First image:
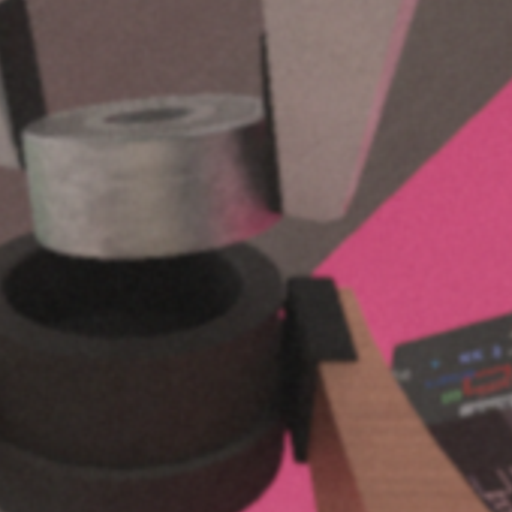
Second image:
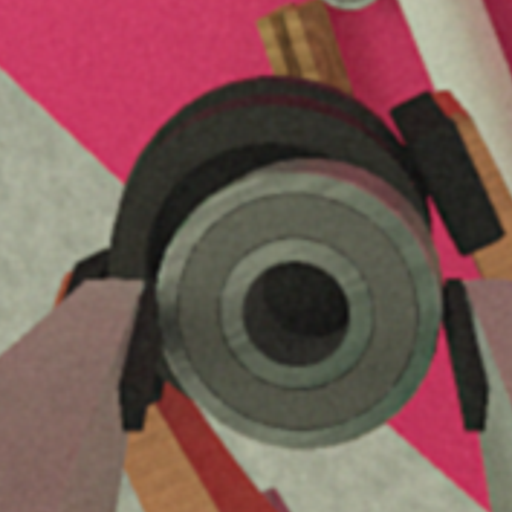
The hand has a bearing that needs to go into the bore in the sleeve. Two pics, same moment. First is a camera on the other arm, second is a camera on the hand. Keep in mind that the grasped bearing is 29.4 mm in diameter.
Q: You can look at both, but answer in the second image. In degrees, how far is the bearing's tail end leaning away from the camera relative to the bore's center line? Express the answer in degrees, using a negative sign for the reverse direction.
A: -4
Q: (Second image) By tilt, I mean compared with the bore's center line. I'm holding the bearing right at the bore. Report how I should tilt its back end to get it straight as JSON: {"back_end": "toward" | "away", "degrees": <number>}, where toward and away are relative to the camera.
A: {"back_end": "away", "degrees": 4}
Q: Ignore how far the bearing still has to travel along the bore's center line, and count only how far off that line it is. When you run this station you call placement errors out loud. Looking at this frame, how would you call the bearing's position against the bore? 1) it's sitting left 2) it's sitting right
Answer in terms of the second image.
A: 2
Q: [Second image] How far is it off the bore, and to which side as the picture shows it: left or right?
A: 4.9 mm to the right
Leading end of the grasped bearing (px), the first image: [159, 218]
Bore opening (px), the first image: [124, 277]
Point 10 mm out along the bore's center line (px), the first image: [123, 202]
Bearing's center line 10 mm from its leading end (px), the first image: [151, 135]
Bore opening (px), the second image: [270, 268]
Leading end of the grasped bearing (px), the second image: [312, 289]
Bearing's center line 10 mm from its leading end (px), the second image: [299, 309]
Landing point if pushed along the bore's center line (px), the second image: [311, 268]
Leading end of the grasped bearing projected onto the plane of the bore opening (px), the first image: [159, 285]
